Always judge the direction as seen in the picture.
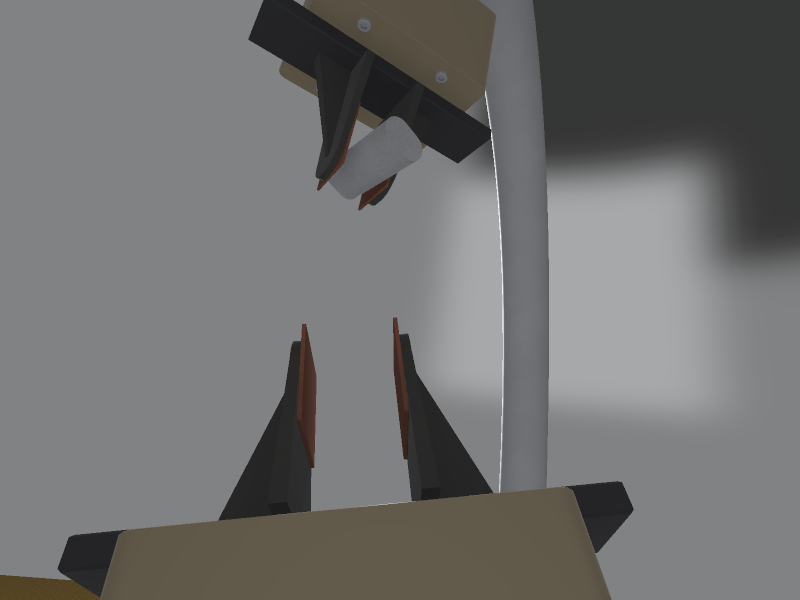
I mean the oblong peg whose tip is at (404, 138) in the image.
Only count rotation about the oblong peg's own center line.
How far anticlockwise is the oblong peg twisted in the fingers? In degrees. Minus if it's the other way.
-20
